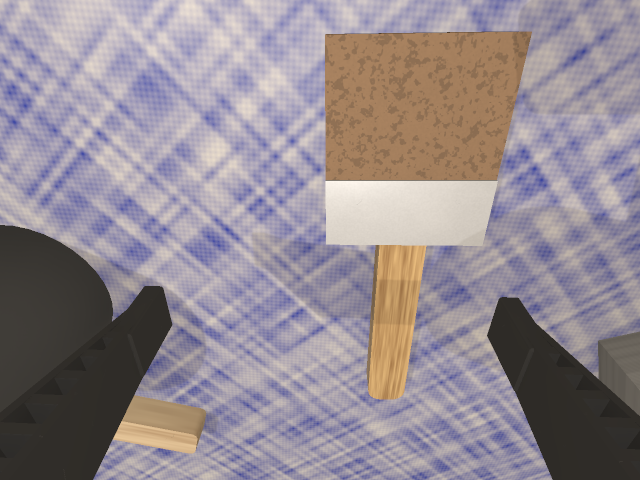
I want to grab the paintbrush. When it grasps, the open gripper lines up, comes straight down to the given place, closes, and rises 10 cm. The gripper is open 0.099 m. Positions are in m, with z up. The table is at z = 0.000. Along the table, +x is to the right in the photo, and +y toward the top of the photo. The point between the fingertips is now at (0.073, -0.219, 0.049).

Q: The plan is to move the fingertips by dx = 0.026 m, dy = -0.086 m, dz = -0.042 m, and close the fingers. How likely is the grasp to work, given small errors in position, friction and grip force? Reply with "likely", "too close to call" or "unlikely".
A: likely

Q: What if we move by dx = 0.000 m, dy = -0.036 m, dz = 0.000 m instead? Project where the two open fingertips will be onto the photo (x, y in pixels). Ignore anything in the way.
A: (189, 383) and (468, 394)

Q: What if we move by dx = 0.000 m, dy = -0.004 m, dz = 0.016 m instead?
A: (150, 356) and (511, 369)

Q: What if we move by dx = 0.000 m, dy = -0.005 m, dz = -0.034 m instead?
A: (204, 259) and (457, 267)
